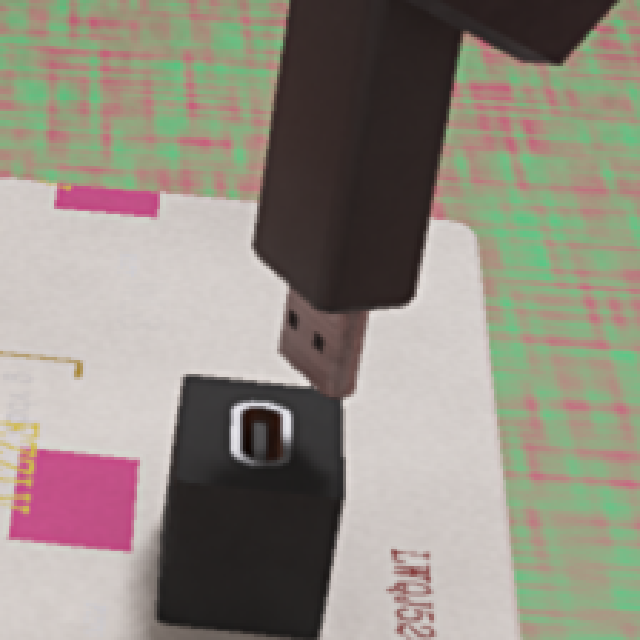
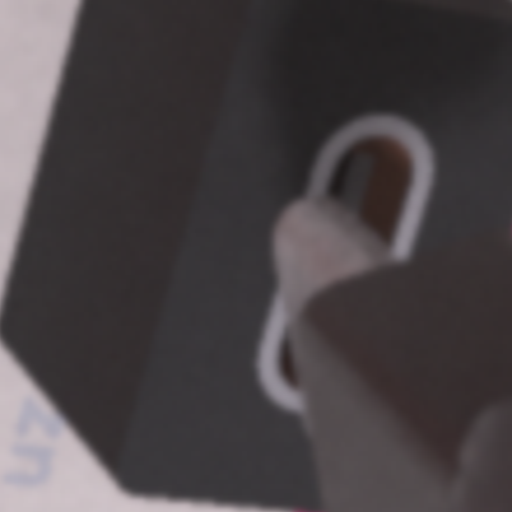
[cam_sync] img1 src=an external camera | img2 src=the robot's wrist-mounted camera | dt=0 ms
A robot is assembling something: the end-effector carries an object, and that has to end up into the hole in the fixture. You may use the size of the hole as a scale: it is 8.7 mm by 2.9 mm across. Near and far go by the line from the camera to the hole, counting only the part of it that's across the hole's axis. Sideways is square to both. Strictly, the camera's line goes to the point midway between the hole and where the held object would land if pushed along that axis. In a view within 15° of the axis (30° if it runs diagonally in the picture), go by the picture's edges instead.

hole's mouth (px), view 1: (261, 434)
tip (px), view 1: (315, 374)
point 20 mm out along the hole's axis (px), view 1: (305, 157)
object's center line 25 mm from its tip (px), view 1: (375, 17)
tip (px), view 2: (325, 321)
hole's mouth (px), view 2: (344, 266)
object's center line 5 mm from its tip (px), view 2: (397, 395)
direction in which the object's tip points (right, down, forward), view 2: [-0.50, -0.54, 0.68]
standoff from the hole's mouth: 4.8 mm
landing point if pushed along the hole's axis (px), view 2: (260, 255)
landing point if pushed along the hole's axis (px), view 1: (304, 438)

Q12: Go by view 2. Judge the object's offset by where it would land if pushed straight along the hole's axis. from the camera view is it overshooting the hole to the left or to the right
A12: to the left

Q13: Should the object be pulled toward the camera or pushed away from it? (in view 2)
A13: pushed

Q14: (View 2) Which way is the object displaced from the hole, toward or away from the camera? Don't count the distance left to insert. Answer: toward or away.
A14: toward

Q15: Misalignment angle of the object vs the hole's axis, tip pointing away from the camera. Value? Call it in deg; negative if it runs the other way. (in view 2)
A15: 0.0

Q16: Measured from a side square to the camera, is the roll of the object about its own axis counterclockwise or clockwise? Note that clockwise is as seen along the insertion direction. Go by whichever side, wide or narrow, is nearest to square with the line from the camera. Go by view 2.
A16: clockwise

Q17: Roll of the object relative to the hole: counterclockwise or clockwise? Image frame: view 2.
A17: counterclockwise

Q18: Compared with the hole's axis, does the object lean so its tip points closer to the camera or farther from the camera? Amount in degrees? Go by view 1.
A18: 0.0 degrees
